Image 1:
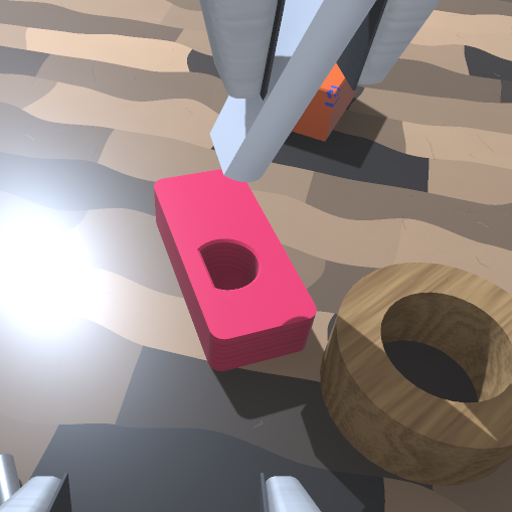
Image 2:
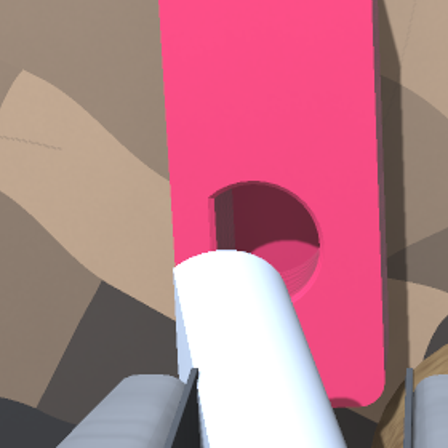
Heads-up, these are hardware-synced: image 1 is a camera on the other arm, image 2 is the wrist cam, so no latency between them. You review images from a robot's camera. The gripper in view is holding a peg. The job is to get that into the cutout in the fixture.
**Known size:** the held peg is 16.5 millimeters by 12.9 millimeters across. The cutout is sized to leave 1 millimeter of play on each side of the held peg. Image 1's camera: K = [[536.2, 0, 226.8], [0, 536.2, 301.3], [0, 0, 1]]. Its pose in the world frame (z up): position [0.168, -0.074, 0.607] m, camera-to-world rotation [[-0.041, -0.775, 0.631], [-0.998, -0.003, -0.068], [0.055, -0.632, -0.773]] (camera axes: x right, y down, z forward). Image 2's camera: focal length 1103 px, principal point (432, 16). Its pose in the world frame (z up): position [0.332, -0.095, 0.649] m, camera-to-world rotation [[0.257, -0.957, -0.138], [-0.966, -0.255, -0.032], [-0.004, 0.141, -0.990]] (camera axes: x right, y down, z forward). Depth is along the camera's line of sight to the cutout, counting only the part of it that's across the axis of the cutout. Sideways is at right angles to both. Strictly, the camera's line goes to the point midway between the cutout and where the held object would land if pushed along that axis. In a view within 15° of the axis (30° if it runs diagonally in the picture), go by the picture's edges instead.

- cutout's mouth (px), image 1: (226, 263)
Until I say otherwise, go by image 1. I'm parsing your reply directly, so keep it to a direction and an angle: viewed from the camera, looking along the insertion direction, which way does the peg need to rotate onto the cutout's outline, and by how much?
counterclockwise 2°
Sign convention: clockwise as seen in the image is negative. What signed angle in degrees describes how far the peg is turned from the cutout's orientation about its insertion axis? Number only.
-2
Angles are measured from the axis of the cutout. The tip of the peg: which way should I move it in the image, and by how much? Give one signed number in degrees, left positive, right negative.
-21°
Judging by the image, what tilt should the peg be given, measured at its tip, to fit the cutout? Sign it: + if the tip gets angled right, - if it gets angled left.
21°
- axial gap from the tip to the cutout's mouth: 32.9 mm
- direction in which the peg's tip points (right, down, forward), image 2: [-0.32, -0.30, 0.90]
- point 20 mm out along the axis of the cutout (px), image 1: (230, 209)
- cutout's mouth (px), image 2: (255, 247)
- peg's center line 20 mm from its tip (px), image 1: (273, 87)
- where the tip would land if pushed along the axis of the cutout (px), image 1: (226, 252)
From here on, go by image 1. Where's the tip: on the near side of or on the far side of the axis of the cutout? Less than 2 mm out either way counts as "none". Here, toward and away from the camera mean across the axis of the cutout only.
far side
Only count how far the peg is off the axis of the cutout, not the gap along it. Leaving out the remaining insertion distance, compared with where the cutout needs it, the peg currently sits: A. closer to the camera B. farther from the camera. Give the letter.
B
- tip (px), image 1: (233, 156)
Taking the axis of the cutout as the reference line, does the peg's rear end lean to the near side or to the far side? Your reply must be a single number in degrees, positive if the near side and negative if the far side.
3
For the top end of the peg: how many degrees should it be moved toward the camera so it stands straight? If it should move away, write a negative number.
-3°
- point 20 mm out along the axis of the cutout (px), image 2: (229, 303)
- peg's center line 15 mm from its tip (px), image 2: (238, 395)
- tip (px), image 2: (218, 315)
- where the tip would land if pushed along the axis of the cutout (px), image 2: (263, 220)
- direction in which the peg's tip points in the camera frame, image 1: [-0.41, 0.52, 0.75]
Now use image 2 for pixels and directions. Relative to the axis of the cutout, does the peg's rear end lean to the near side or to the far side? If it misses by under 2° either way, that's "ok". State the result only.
ok
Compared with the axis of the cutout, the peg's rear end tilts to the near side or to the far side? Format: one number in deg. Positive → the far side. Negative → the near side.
1
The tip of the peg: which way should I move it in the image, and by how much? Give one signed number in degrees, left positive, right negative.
-21°
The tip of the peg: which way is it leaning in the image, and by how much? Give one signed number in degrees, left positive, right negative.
21°
